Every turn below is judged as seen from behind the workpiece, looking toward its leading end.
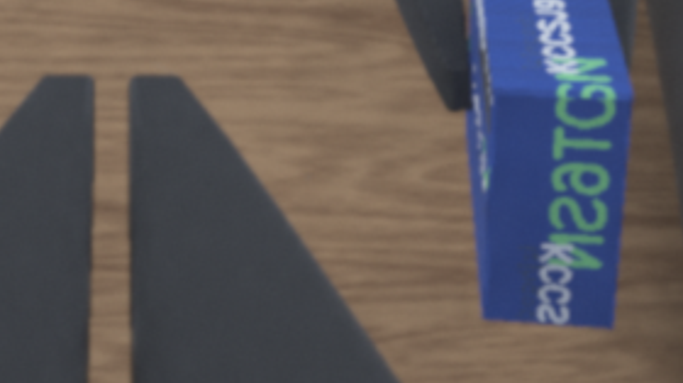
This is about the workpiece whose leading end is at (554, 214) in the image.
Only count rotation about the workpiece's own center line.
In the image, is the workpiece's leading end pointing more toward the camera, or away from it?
toward

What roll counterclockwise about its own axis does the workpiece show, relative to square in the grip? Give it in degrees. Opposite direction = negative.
5
